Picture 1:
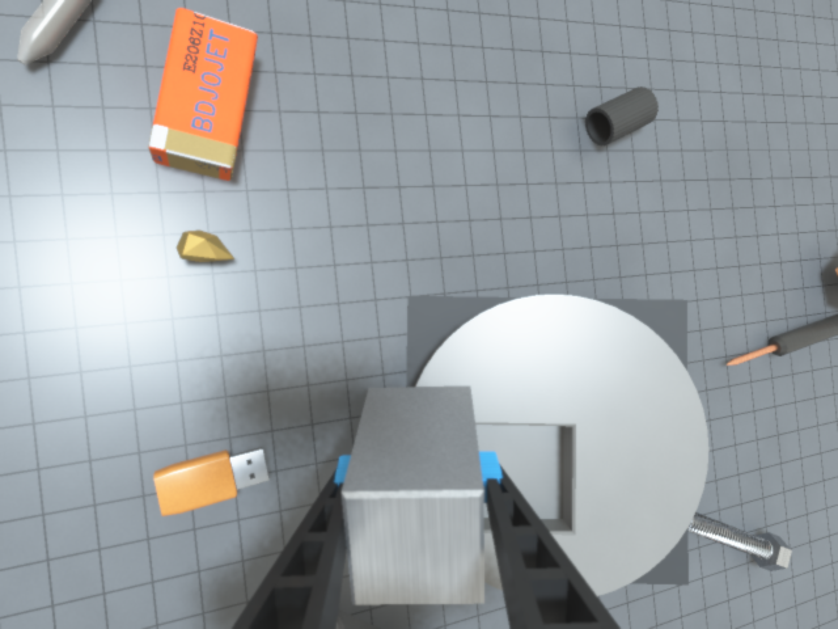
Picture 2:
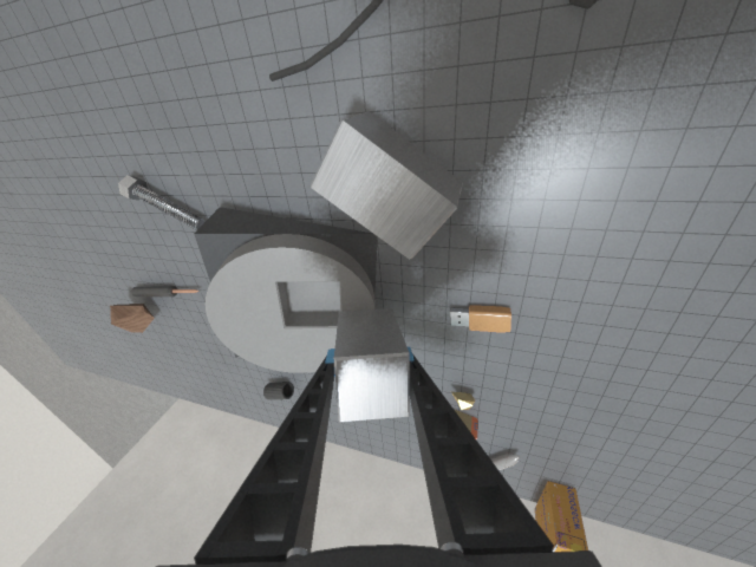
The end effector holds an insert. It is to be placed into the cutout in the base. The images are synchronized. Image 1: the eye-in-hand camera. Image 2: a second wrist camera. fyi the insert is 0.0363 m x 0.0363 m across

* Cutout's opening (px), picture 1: (520, 478)
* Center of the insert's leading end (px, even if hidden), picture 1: (421, 430)
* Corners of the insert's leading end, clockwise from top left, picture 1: (372, 389), (467, 387), (468, 469), (378, 471)
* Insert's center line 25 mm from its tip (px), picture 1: (419, 468)
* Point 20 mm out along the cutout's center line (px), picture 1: (530, 492)
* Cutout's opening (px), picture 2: (310, 306)
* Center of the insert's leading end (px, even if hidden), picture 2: (366, 333)
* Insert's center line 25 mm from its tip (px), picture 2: (368, 351)
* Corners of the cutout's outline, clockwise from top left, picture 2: (276, 282), (339, 282), (341, 327), (285, 327)
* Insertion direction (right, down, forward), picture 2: [-0.05, -0.57, 0.82]
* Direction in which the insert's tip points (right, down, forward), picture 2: [-0.06, -0.24, 0.97]
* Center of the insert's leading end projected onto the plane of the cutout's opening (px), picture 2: (366, 325)
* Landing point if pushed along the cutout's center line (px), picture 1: (421, 427)
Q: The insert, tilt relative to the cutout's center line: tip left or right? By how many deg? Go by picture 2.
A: Right, 1 degree
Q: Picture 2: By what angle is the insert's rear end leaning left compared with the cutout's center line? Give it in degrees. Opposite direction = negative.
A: 1
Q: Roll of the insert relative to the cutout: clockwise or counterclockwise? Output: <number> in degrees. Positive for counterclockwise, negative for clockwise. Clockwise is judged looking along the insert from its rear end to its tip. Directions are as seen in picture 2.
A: 3
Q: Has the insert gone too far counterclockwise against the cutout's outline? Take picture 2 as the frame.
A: Yes
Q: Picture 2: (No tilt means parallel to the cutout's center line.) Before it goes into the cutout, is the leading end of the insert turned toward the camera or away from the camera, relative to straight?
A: away
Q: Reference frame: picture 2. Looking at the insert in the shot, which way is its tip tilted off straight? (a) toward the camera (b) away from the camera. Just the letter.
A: b
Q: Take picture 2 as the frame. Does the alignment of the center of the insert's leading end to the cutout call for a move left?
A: Yes
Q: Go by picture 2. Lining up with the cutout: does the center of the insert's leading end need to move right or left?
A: Left
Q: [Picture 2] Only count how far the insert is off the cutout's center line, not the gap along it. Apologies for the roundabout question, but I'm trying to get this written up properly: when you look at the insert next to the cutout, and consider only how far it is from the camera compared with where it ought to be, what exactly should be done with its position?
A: Move it closer to the camera
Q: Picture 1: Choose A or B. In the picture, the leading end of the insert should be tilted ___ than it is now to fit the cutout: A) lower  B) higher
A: A
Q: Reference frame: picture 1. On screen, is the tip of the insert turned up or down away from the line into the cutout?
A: up
